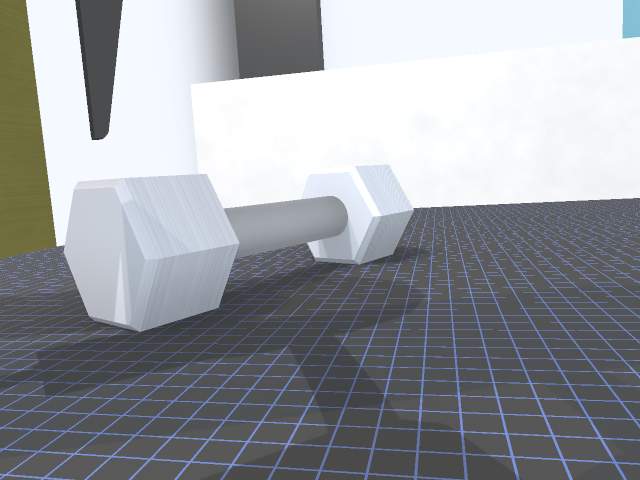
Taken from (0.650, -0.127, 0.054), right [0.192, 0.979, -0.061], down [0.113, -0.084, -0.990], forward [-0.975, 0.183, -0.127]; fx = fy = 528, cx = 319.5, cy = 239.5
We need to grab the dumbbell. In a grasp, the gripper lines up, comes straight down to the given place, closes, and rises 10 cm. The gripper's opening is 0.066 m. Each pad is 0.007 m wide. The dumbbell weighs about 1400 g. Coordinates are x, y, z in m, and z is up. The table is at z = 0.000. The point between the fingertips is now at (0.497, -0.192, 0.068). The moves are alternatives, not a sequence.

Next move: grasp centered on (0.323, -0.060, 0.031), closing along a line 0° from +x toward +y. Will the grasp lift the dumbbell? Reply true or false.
false

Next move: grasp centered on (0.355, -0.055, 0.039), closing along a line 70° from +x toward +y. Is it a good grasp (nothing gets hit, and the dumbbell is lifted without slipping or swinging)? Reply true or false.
false
